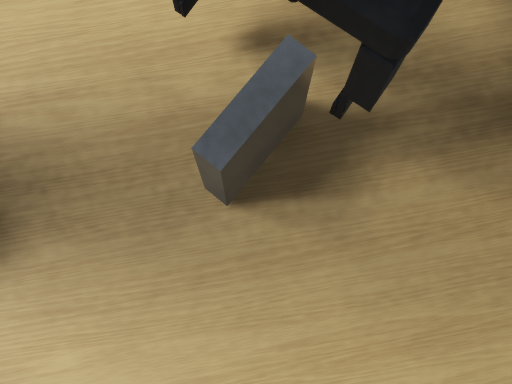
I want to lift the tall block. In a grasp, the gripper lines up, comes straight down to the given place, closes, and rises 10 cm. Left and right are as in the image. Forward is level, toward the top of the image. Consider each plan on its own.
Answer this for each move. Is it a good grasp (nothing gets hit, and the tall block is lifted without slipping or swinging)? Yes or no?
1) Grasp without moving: Yes
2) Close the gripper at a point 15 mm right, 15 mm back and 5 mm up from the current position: Yes
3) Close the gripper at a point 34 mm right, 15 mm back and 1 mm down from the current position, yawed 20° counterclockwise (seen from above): No
